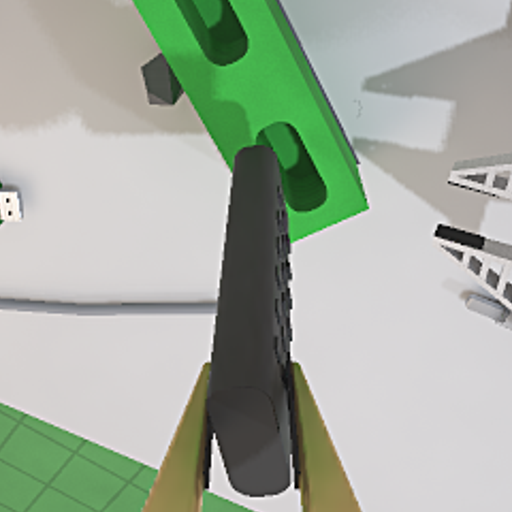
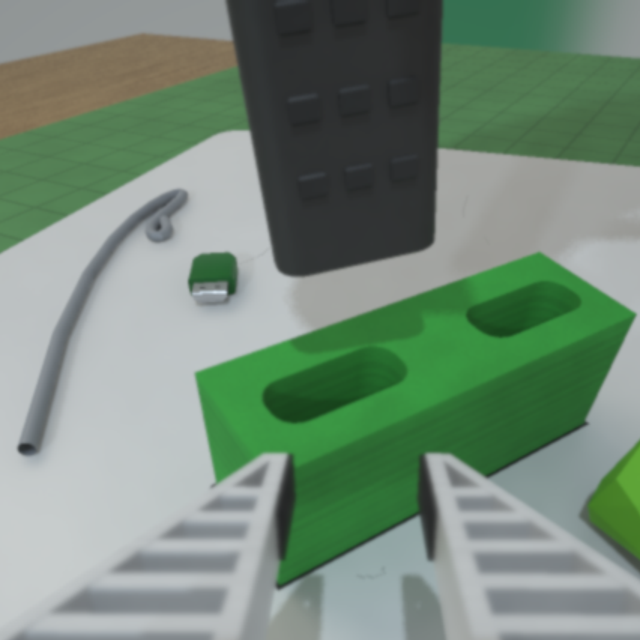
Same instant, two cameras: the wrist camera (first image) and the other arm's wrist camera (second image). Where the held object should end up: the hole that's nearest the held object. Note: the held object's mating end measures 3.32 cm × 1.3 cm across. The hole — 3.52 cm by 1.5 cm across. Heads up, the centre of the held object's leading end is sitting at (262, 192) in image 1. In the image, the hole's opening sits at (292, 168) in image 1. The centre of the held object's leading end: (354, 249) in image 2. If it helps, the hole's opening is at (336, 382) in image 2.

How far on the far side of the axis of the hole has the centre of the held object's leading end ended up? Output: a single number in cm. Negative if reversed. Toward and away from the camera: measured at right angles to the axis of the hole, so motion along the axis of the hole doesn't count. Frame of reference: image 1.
-0.42
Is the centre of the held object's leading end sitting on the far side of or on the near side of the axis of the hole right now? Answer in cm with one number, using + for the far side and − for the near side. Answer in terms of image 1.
-0.42
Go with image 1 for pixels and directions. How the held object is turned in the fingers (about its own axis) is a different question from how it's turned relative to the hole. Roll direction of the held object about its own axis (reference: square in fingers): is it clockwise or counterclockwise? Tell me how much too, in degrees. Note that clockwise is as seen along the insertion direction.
10° counterclockwise
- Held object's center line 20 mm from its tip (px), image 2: (347, 145)
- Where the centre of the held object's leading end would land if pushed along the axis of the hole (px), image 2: (348, 353)
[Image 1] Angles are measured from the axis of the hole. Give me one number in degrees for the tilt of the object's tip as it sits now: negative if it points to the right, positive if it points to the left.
-2°
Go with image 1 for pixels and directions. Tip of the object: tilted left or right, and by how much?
Right by 2°
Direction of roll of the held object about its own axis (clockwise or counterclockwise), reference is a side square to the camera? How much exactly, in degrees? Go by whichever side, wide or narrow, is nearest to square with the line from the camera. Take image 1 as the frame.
12° counterclockwise
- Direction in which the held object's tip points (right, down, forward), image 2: [0.07, 0.66, 0.75]
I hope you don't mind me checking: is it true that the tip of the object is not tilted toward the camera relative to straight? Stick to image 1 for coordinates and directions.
No
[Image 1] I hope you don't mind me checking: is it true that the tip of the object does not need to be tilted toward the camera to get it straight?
Yes
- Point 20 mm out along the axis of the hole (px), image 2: (339, 306)
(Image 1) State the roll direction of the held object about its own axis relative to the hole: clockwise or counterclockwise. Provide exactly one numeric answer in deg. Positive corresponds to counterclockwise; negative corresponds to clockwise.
-17
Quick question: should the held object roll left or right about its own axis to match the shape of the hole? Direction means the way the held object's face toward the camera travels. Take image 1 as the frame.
Left
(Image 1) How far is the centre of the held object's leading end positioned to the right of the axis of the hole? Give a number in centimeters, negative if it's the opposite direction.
-0.99
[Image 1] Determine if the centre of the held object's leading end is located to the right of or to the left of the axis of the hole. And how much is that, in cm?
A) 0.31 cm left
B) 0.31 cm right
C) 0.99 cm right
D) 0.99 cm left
D
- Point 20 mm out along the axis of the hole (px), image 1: (294, 193)
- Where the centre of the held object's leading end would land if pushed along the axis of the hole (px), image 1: (262, 158)
